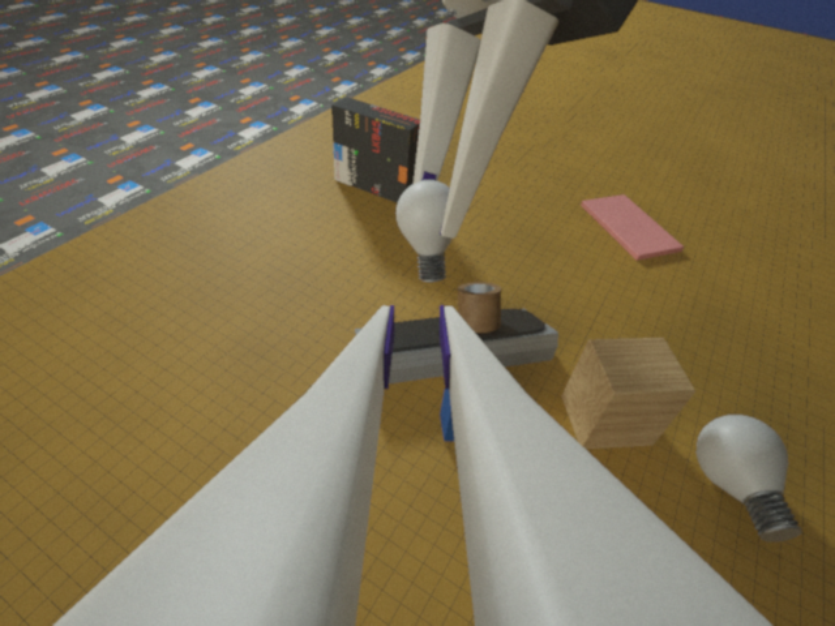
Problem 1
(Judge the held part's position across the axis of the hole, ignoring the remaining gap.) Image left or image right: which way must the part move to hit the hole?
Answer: Image right
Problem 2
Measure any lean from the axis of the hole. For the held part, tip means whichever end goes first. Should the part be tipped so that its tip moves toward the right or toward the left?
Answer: Its tip should move toward the left.
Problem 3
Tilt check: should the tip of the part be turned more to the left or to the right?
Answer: left
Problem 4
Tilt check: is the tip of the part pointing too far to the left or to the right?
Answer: right
